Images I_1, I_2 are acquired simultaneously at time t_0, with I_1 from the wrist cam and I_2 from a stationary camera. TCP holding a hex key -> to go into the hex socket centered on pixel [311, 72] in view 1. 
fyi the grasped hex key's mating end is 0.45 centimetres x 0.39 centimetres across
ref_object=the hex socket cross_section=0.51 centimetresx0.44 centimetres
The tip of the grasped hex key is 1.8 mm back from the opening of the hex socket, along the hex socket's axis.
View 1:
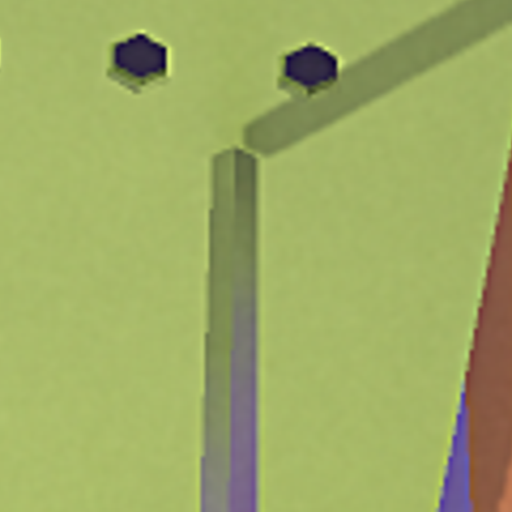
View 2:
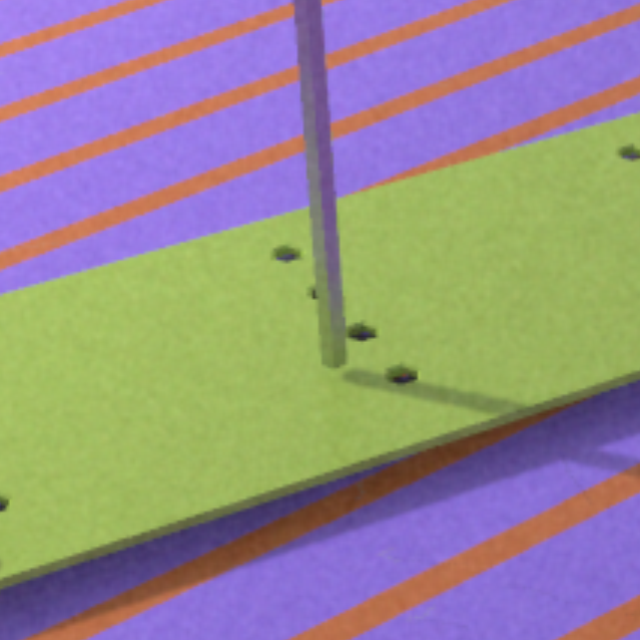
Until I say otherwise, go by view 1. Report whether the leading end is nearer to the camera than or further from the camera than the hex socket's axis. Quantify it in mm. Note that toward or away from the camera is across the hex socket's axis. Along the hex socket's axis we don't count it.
7.9 mm further
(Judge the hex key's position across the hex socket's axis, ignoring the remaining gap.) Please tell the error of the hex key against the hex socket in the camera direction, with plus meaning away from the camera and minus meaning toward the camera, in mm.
+7.9 mm
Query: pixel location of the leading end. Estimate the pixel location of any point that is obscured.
(234, 166)
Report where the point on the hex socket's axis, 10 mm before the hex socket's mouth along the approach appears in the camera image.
(314, 139)
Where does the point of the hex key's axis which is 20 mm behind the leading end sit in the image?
(232, 310)
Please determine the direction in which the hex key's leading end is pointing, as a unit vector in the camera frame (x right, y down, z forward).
[0.02, -0.64, 0.77]
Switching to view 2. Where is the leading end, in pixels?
(334, 362)
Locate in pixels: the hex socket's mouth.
(402, 373)
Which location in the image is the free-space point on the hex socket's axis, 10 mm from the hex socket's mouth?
(399, 317)
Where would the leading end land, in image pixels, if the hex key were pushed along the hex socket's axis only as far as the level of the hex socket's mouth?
(335, 372)
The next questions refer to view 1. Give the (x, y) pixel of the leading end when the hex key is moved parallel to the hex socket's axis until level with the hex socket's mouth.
(234, 154)
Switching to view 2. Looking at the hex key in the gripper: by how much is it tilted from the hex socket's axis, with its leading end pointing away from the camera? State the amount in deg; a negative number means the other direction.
-1
